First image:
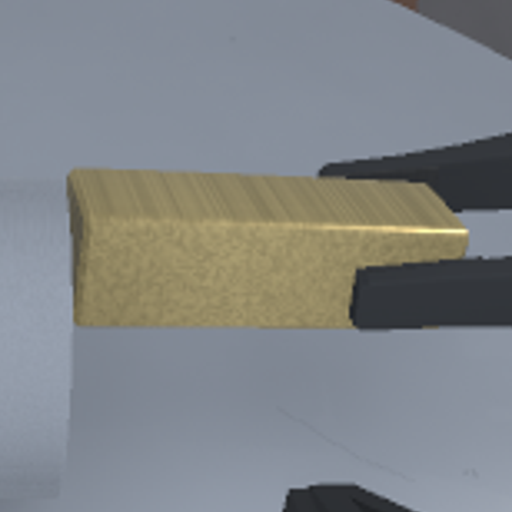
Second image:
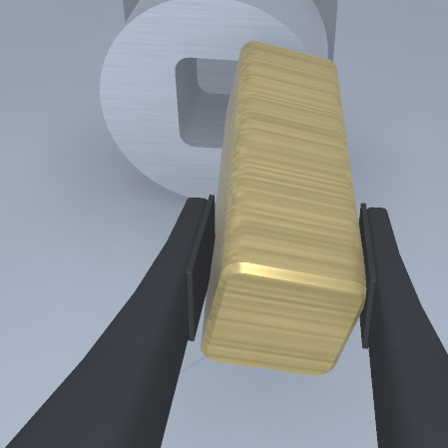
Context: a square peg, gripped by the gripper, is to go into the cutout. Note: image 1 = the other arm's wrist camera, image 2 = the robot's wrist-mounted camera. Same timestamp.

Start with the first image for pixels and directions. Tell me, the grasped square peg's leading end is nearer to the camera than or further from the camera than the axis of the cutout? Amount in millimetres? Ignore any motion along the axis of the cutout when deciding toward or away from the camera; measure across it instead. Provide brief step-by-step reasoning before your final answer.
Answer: The first image: tip at (70, 245), cutout at (57, 321)
The second image: tip at (280, 91), cutout at (226, 106)
Let g be the gap along the axis, d the offset away from the first image's camera, and s the offset downward in the first image
s ≈ -14.8 mm
In the first image it looks 2.2 mm out along the axis: 1.0 g - 0.08 d = 2.2
In the second image it looks 12.4 mm across the axis (right is positive): 0.86 d - 0.51 s = 12.4
Solving: g = 2.7 mm, d = 5.6 mm
So: 5.6 mm further

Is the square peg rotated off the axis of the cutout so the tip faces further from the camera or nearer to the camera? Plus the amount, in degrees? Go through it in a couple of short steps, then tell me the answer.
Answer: Tip at (70, 245)
50 mm back along its center line: (306, 251)
If it were straight, that would be at (312, 250)
The difference has a component of 6.0 px further from the camera
At about 1.51 px/mm, that's 6.0 / 1.51 = 4.0 mm
Its rear end leans asin(4.0 / 50) = 5° that way, so its tip points nearer to the camera
So: 5° nearer

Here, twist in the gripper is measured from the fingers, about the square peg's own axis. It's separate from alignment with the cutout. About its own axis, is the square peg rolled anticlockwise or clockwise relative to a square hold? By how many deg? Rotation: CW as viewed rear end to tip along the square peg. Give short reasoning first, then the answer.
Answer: Across its tip, its midline runs from (64, 293) to (75, 194)
Square in the fingers, that would run from (63, 286) to (77, 201)
So it's rolled about 13° clockwise
So: 13° clockwise

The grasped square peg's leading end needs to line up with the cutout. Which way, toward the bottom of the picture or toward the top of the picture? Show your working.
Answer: Tip at (70, 245), cutout at (57, 321)
Gap along the axis ≈ 2.6 mm
Pushed straight in, it lands at (56, 245)
Its miss has a component of 76.5 px toward the top of the picture
Scale that way ≈ 5.16 px/mm
Offset = 76.5 / 5.16 = 14.8 mm
So: down

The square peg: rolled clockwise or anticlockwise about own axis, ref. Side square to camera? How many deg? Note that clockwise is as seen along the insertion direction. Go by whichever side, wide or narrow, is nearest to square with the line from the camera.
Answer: 29° anticlockwise

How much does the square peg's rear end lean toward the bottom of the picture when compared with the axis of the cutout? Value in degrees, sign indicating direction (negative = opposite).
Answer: 0

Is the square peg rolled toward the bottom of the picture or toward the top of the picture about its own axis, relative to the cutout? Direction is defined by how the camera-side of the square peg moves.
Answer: up

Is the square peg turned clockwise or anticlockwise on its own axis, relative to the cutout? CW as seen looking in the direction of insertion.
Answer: clockwise
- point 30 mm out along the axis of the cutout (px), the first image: (210, 324)
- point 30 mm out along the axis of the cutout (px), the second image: (211, 165)
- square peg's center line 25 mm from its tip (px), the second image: (281, 144)
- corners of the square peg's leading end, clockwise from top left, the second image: (247, 40), (334, 63), (310, 135), (229, 117)
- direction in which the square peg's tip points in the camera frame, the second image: [-0.06, -0.66, 0.75]
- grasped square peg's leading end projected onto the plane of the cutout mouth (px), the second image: (281, 86)

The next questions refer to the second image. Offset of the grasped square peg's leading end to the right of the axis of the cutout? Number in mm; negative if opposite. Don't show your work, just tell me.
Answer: 13.1
